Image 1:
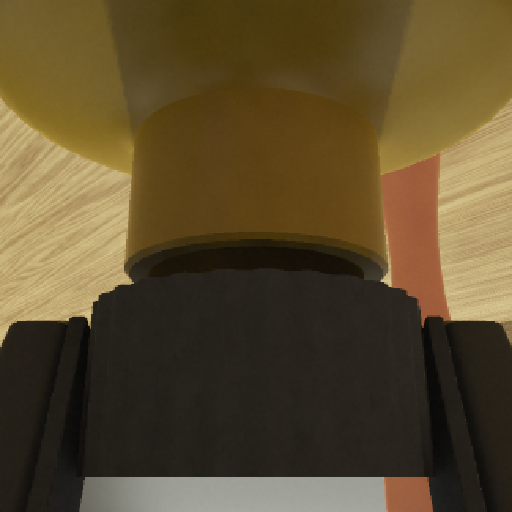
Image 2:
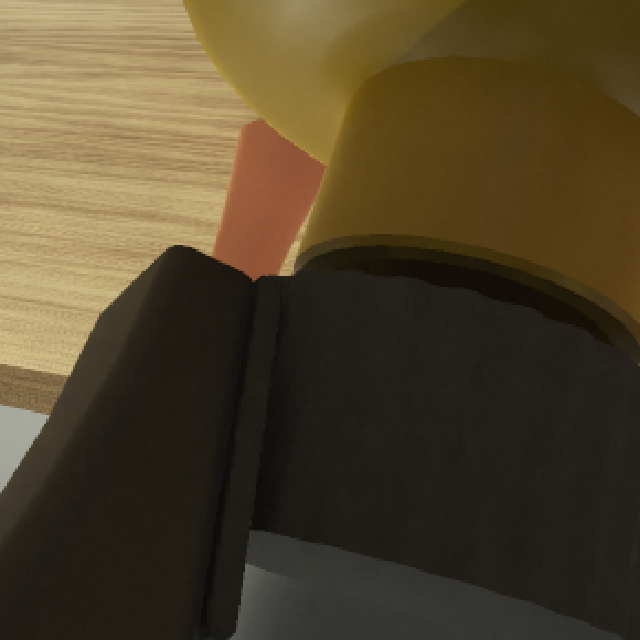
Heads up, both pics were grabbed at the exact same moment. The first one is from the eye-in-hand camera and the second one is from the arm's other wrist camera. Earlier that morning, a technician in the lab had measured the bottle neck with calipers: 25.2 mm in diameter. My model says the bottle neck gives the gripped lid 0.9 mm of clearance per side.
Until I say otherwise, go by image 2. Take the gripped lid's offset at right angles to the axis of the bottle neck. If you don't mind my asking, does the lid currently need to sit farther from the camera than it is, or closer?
closer
